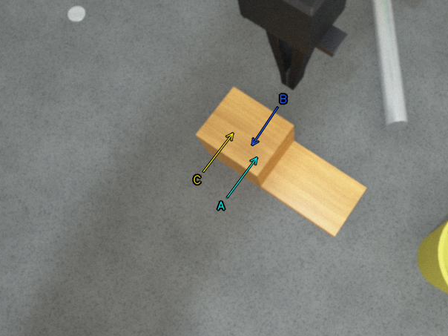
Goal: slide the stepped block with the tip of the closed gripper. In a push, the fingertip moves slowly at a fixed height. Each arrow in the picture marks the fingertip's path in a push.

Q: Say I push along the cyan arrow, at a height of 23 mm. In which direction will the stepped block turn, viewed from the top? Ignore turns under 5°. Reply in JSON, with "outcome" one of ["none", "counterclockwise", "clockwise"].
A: {"outcome": "none"}

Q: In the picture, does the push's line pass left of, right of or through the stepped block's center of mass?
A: Through it

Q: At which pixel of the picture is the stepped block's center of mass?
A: (263, 151)

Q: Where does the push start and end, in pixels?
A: From (227, 197) to (256, 157)
